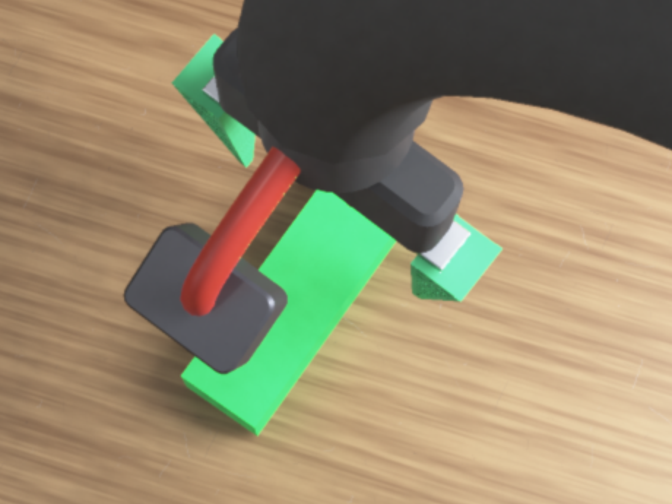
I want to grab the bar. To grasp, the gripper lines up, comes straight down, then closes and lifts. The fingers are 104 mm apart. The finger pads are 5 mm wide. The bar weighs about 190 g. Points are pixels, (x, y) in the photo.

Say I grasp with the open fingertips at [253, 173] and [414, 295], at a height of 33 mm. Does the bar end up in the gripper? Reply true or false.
false
